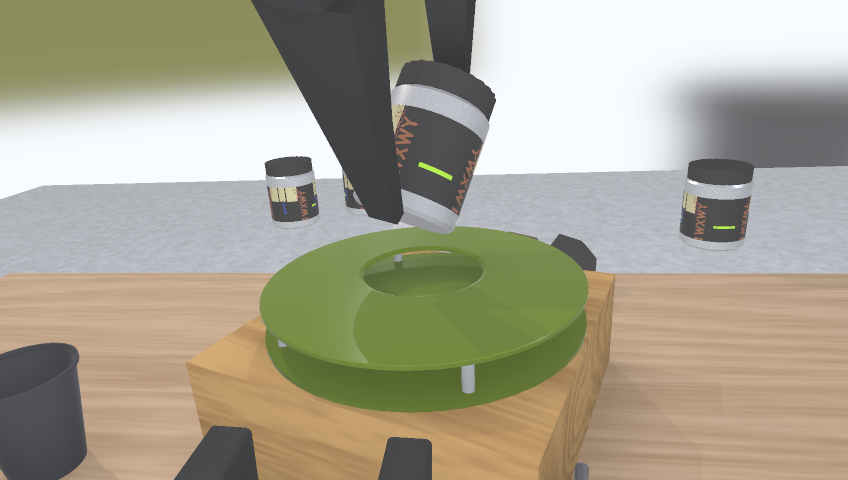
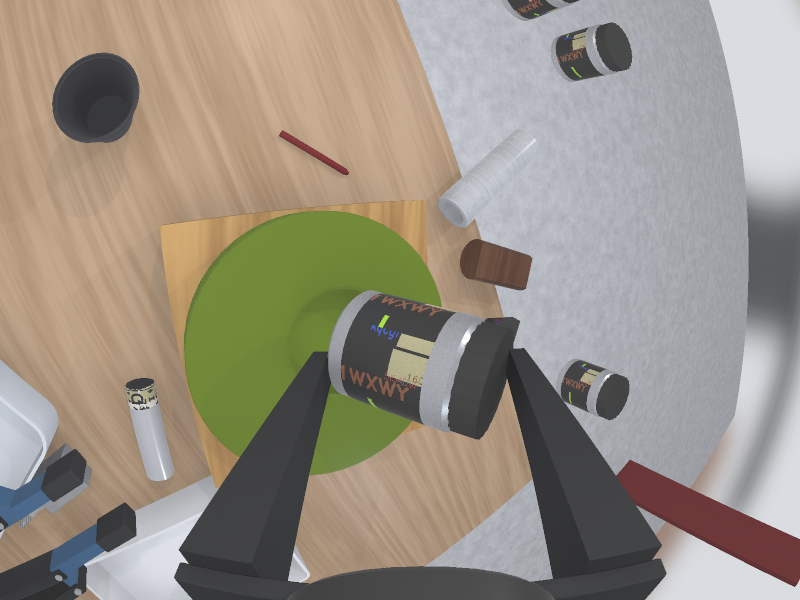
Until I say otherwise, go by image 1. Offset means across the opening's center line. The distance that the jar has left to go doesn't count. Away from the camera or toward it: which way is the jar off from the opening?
away

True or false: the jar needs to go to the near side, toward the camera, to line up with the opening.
True

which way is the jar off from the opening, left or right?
left

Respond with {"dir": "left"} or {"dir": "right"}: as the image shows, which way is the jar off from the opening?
{"dir": "left"}

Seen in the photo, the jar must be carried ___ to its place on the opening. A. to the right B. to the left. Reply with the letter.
A

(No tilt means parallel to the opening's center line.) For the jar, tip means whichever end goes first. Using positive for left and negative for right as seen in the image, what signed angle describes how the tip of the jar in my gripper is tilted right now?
23°

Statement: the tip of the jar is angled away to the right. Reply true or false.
false

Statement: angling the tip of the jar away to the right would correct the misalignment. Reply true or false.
true

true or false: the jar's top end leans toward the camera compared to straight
false

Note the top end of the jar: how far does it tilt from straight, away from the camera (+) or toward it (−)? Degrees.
25°

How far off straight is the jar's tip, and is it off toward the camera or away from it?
25°, toward the camera
